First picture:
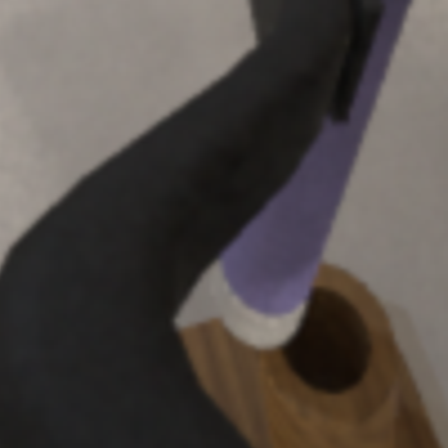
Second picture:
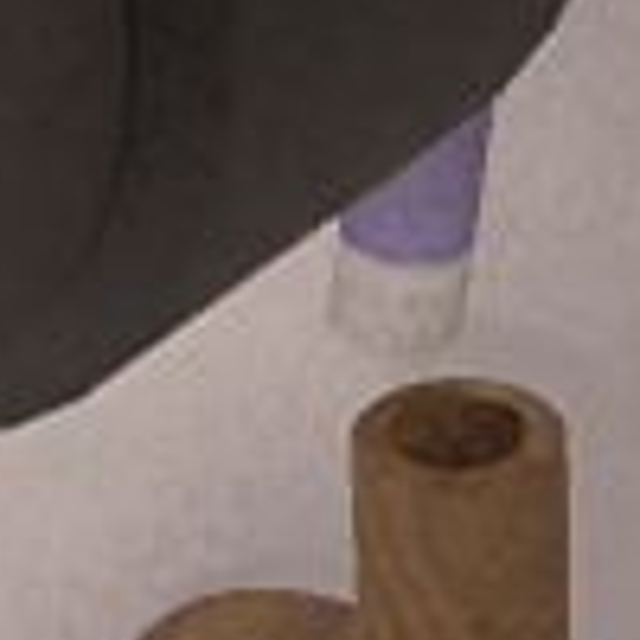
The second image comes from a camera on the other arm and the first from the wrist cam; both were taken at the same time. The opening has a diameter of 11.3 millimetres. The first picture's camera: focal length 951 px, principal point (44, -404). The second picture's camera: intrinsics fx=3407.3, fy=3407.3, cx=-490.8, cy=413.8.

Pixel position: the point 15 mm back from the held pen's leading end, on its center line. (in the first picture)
(271, 244)
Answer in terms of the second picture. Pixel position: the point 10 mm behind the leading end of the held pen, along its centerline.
(406, 228)
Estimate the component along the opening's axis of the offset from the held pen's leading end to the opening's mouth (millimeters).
6
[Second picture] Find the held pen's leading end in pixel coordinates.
(393, 325)
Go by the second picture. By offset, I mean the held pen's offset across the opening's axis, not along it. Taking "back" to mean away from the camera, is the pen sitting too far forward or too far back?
too far back
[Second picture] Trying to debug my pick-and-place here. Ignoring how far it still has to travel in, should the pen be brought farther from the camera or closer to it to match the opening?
Closer
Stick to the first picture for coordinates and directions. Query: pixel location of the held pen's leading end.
(256, 298)
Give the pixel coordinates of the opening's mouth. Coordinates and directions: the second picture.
(456, 431)
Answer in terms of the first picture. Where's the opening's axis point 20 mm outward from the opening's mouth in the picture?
(319, 269)
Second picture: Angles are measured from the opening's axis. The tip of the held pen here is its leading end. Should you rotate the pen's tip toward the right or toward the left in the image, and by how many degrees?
Toward the right, 8°
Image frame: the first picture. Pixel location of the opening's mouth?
(324, 338)
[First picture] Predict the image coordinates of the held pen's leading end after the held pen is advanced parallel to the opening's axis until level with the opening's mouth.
(259, 318)
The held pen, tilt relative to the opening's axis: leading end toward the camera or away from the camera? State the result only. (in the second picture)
away
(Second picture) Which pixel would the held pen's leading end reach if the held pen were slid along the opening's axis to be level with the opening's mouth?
(396, 391)
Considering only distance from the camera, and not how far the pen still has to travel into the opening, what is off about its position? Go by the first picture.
It is too far from the camera
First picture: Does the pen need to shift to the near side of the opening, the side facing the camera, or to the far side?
near
